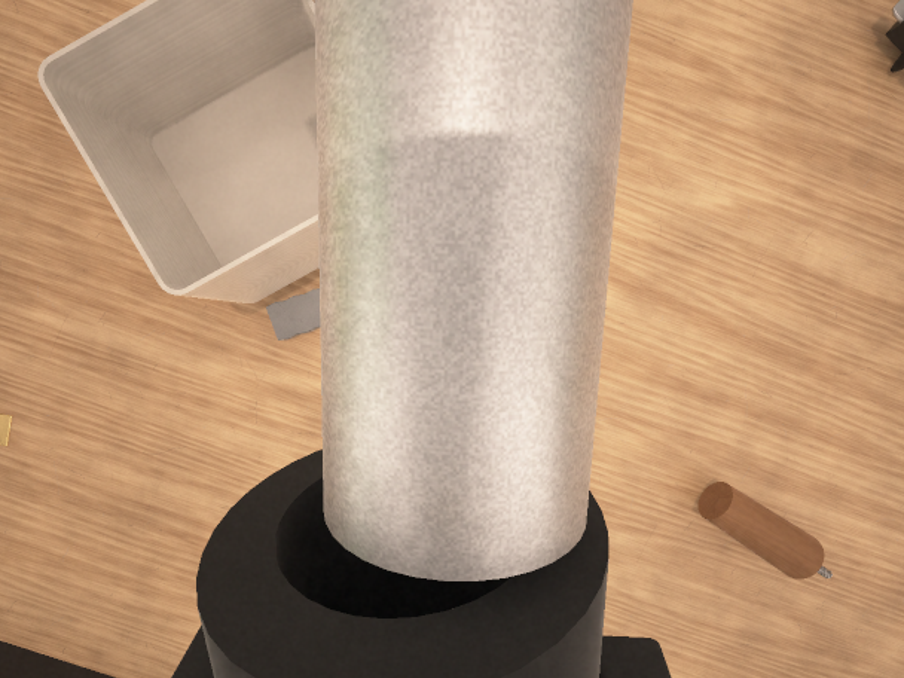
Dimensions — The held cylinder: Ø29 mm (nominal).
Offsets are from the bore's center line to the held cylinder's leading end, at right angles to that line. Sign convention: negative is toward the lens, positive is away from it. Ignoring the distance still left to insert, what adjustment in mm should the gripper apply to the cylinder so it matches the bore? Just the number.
0.9
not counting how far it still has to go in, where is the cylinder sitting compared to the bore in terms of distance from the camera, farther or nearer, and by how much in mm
nearer, 0.9 mm
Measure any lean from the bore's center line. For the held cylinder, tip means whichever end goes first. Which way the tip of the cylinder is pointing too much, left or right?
It points too much to the left.
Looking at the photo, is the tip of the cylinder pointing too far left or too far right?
It's pointing too far left.
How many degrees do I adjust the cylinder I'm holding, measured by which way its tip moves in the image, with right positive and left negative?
4°
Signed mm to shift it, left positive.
5.2 mm
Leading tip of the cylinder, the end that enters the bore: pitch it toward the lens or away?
Away
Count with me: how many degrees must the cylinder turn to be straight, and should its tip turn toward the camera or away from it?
6 degrees, away from the camera.
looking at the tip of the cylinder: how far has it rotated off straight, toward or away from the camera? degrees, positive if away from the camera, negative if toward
-6°
